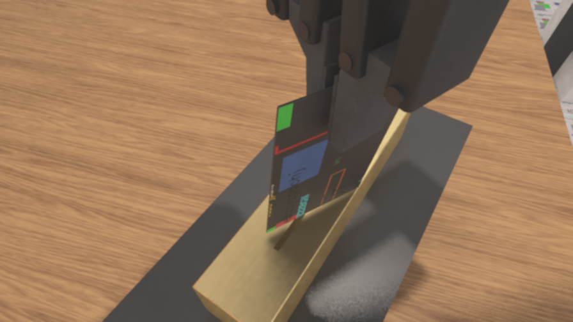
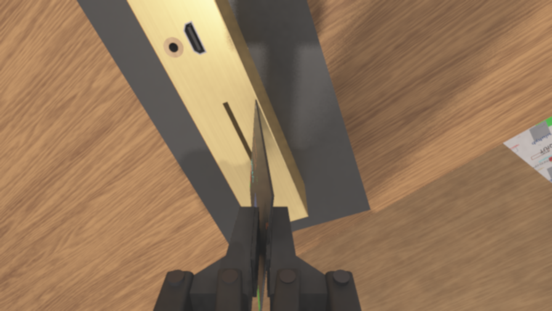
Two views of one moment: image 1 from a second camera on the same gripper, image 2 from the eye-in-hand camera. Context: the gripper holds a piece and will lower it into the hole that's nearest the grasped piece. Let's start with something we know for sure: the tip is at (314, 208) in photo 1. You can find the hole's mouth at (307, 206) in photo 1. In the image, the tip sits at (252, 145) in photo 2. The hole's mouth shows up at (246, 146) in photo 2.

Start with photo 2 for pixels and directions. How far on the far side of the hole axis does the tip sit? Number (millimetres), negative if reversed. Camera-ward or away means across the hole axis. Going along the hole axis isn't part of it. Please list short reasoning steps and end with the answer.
Photo 2: tip at (252, 145), hole at (246, 146)
Photo 1: tip at (314, 208), hole at (307, 206)
Let g be the gap along the axis, d the offset away from photo 2's camera, and s the offset to the right in photo 2
s ≈ 3.7 mm
In photo 2 it looks -0.8 mm out along the axis: 0.49 g + 0.87 d - 0.02 s = -0.8
In photo 1 it looks -0.8 mm out along the axis: 0.52 g - 0.45 d - 0.73 s = -0.8
Solving: g = 2.0 mm, d = -1.9 mm
=> -1.9
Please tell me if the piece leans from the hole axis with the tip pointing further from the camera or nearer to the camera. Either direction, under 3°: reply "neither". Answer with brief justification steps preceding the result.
If it were straight, the piece would be seen about 29° from end-on
It's seen about 27° from end-on
Its back end leans 29 - 27 = 2° nearer to the camera, so its tip points further from the camera
=> neither
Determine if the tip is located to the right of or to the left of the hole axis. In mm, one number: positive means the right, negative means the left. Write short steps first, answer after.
Tip at (252, 145), hole at (246, 146)
Gap along the axis ≈ 2.0 mm
Pushed straight in, it lands at (253, 144)
Its miss has a component of 6.6 px to the right
Scale that way ≈ 1.78 px/mm
Offset = 6.6 / 1.78 = 3.7 mm
=> 3.7
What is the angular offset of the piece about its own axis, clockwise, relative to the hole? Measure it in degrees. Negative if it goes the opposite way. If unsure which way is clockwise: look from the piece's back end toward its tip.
26
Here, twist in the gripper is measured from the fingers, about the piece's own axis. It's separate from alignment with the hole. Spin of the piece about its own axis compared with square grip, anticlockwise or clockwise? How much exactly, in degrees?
Clockwise, 5°
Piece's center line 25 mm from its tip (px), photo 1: (323, 183)
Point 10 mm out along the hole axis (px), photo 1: (308, 195)
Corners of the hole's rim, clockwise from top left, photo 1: (331, 168), (336, 170), (278, 251), (273, 248)
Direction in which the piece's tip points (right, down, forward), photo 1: [-0.09, 0.56, 0.83]
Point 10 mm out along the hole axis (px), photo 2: (244, 155)
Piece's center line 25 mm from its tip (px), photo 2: (255, 168)
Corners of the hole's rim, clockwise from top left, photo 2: (222, 103), (227, 101), (266, 183), (262, 184)
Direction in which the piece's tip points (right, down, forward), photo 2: [-0.12, -0.48, 0.87]
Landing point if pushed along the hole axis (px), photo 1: (314, 210)
